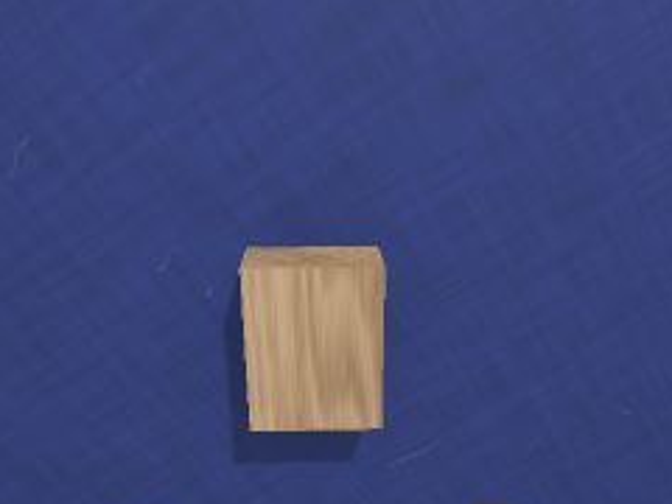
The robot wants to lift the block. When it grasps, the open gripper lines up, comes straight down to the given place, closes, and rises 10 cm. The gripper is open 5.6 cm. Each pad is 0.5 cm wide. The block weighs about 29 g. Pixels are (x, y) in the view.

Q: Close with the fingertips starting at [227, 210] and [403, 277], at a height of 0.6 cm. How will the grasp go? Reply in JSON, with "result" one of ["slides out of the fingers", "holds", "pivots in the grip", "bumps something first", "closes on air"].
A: {"result": "slides out of the fingers"}
